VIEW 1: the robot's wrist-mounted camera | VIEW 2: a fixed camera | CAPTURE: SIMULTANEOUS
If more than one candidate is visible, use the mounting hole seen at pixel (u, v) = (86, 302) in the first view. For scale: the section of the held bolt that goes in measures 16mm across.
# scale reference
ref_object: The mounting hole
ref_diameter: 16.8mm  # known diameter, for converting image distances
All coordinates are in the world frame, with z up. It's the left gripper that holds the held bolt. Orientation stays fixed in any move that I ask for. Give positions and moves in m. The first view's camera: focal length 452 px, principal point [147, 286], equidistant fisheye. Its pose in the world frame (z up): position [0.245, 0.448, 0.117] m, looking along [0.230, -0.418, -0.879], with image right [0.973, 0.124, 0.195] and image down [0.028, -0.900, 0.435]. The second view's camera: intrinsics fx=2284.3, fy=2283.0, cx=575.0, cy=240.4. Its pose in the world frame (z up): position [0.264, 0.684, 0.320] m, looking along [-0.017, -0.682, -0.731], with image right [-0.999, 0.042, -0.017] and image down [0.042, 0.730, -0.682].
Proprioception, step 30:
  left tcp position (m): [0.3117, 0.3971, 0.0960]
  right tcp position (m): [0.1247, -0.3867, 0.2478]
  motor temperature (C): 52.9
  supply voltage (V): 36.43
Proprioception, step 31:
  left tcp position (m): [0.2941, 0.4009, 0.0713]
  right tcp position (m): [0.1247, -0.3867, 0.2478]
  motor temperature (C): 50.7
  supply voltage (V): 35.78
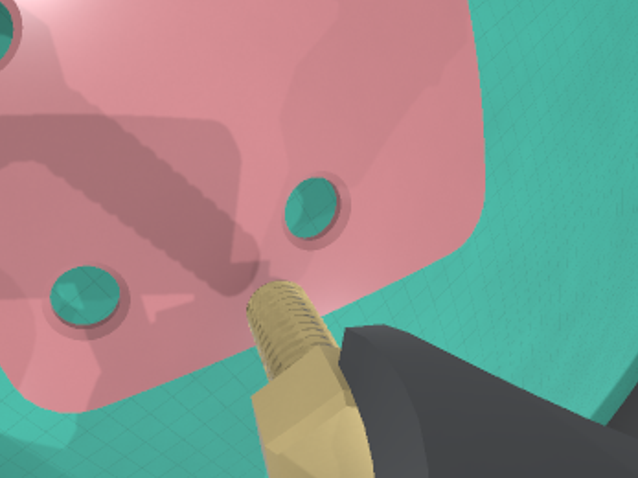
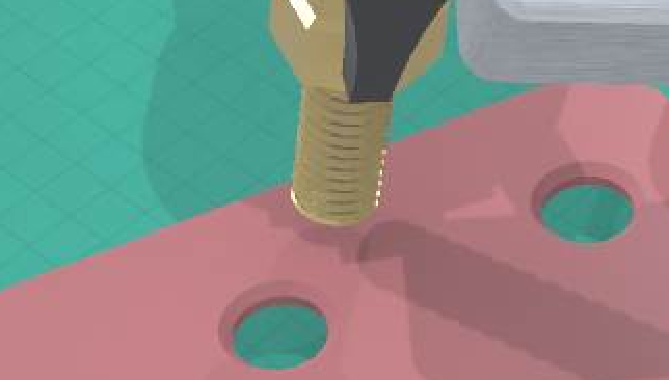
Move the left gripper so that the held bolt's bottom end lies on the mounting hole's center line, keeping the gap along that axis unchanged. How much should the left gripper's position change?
[-0.0448, -0.0032, 0.0000]
